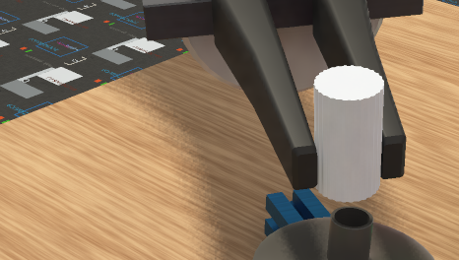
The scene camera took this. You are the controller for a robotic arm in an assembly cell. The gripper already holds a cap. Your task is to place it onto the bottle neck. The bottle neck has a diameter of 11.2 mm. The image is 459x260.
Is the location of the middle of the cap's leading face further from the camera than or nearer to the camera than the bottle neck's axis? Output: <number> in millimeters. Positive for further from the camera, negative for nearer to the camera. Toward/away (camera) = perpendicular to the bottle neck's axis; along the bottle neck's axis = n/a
-2
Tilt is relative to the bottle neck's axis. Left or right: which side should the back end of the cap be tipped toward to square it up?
Right
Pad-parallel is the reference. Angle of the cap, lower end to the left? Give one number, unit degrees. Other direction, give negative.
0.0
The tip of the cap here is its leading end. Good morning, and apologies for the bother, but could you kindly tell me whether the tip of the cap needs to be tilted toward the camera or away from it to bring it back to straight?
Toward
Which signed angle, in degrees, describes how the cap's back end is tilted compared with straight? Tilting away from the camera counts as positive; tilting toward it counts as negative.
-6.0°
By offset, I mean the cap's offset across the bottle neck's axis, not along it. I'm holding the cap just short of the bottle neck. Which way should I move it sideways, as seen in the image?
Right.
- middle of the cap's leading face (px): [347, 182]
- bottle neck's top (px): [352, 217]
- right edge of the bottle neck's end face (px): [373, 219]
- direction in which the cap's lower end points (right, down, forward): [0.02, 0.83, 0.56]
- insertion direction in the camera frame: [-0.06, 0.88, 0.48]
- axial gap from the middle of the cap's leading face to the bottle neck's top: 11 mm
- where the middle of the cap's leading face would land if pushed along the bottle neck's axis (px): [343, 219]
